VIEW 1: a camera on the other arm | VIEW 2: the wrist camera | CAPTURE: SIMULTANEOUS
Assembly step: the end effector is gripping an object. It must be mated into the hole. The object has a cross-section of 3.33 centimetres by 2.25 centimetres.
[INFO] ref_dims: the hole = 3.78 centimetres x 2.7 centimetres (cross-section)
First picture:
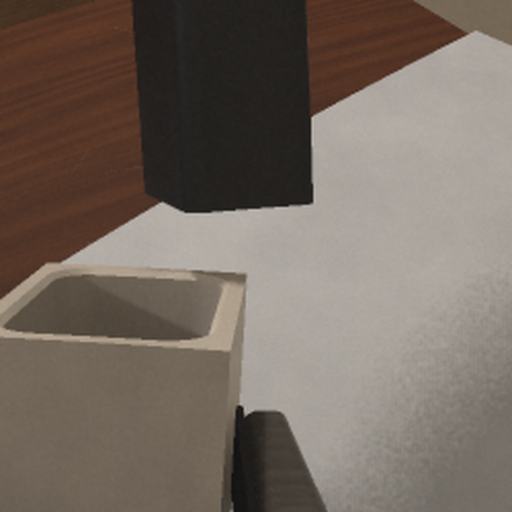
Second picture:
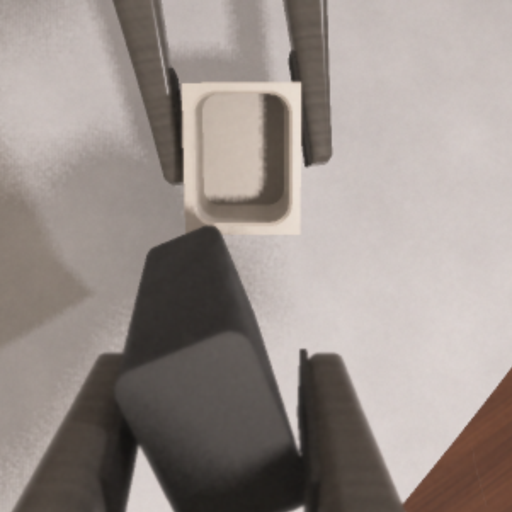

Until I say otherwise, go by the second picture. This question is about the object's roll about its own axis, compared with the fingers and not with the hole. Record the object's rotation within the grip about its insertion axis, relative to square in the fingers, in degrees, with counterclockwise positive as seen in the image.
+21°
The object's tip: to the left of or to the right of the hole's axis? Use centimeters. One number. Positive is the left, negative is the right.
1.10
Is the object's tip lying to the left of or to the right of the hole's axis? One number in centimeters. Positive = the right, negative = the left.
-1.10
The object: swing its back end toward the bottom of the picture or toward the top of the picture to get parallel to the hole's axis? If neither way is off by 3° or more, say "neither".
neither
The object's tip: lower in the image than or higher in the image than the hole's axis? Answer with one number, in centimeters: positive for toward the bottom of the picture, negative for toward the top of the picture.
3.63
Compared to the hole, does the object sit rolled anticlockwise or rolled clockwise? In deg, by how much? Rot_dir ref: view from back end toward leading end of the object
21° anticlockwise
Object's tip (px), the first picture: (223, 196)
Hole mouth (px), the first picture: (122, 298)
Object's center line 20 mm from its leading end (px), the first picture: (218, 84)
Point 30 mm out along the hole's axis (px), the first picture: (126, 87)
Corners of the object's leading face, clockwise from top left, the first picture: (140, 191), (252, 182), (319, 204), (187, 214)
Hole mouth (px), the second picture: (242, 159)
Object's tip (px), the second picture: (201, 289)
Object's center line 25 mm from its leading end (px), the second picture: (204, 313)
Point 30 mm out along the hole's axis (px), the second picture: (240, 169)
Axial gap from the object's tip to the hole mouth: 1.08 cm
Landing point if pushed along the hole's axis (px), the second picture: (204, 280)
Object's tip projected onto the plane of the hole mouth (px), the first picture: (221, 255)
